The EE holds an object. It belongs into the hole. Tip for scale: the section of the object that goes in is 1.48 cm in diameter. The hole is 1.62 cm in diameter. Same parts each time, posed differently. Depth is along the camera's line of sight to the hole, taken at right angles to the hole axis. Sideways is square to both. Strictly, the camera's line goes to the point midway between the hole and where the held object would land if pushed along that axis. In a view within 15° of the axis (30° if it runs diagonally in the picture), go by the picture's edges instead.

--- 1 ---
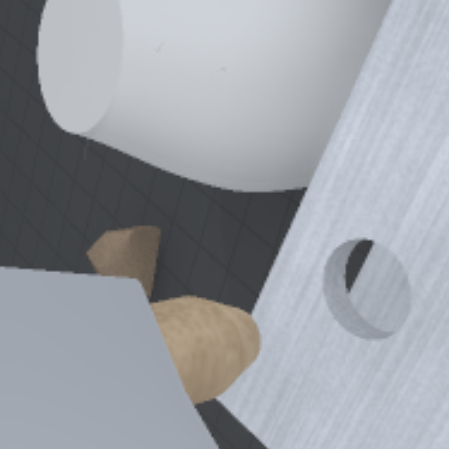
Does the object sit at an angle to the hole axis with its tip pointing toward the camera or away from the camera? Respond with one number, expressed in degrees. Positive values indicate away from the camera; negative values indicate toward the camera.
1.7
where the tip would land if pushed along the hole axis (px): (356, 301)
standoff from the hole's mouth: 28.0 mm

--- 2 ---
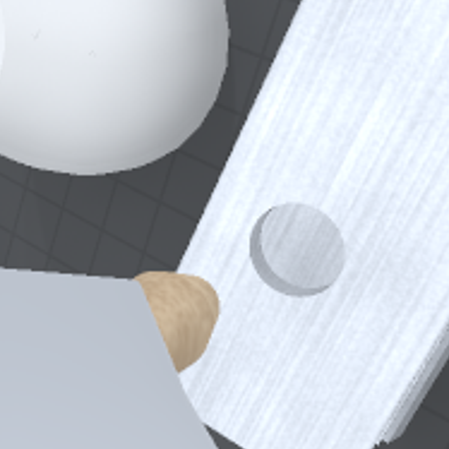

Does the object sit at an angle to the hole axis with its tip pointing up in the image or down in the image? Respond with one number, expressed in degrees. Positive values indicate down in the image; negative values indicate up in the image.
-2.7
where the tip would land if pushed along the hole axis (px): (258, 258)
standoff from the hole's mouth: 28.7 mm

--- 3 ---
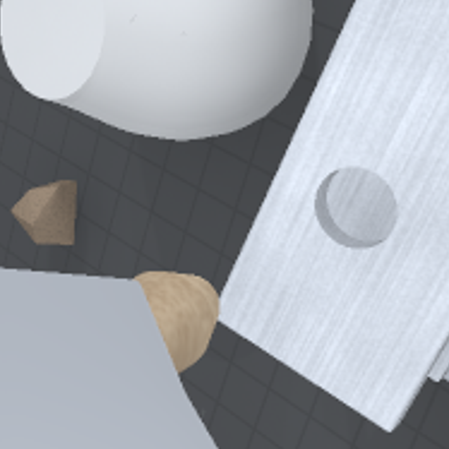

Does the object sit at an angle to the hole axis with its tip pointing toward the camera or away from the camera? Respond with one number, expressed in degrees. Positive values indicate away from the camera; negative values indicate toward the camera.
0.0
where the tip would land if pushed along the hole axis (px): (355, 208)
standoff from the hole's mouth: 63.0 mm

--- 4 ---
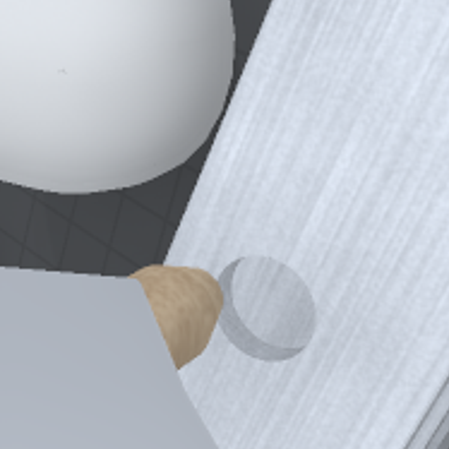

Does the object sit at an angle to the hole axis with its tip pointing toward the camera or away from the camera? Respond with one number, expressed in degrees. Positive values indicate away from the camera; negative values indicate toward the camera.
-1.3
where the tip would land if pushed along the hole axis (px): (207, 289)
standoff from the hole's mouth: 3.0 mm

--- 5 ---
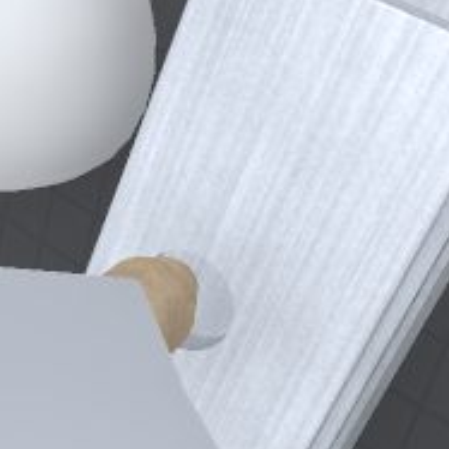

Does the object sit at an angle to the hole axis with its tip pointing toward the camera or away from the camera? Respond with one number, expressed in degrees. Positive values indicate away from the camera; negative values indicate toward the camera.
1.6
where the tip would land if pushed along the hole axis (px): (179, 278)
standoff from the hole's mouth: 2.7 mm

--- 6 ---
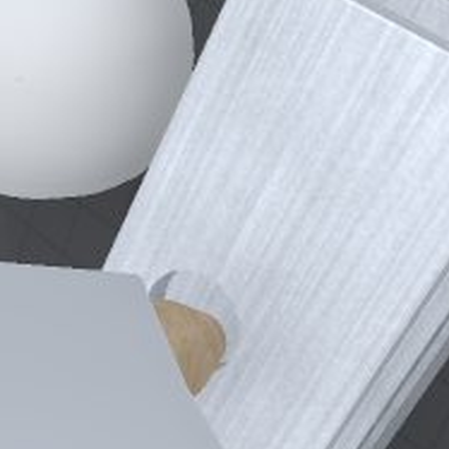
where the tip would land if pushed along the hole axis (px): (203, 338)
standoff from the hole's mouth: 0.9 mm

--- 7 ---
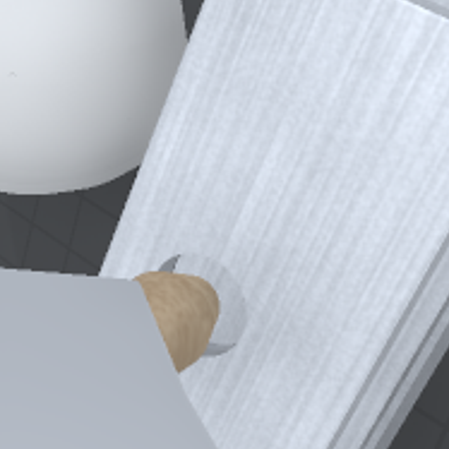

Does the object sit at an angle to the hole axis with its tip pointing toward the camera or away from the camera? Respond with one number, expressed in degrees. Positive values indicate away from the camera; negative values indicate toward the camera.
0.2
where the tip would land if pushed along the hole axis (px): (195, 301)
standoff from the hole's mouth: 0.5 mm

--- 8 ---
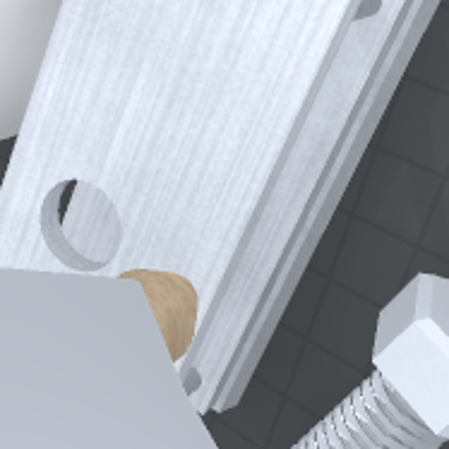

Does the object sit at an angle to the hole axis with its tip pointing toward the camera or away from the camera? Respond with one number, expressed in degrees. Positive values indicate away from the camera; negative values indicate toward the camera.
3.0
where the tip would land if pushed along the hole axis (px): (203, 278)
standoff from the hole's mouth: 11.0 mm
